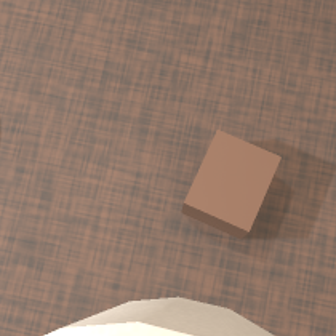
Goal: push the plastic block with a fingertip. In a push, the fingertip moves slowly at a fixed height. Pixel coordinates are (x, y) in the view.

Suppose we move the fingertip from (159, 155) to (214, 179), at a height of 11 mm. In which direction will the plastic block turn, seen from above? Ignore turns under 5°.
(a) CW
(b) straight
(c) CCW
b
